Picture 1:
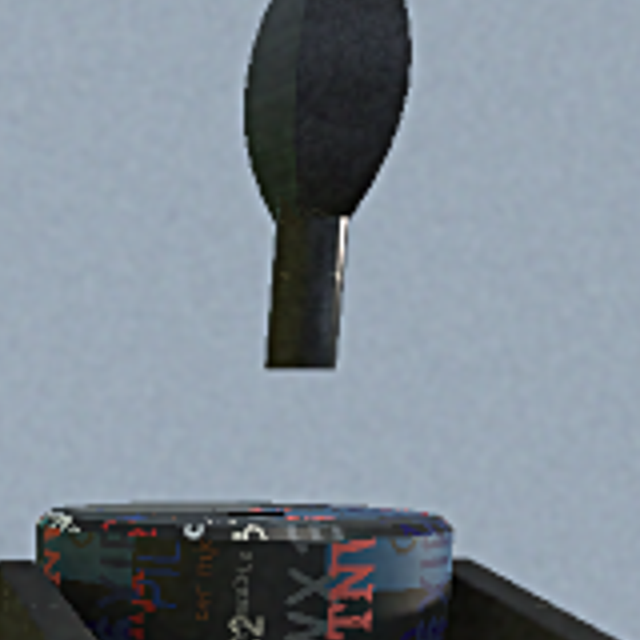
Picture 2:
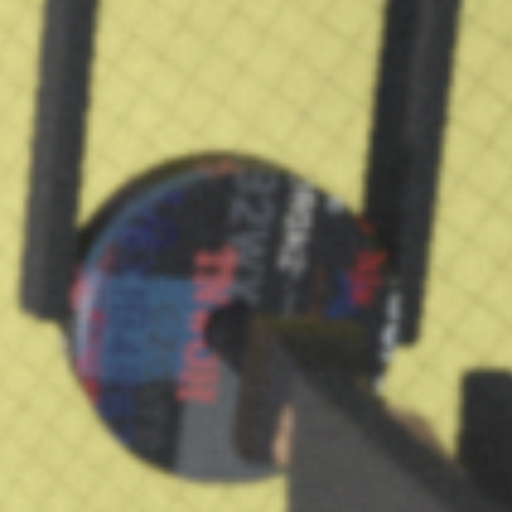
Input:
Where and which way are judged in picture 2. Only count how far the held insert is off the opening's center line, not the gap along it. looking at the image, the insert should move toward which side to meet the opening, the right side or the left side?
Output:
the right side
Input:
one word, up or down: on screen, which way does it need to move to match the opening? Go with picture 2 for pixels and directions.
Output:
down
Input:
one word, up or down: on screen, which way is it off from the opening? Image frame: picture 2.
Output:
up
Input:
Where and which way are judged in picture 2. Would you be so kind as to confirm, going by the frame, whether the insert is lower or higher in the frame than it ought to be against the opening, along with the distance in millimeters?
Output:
Higher, 3 mm
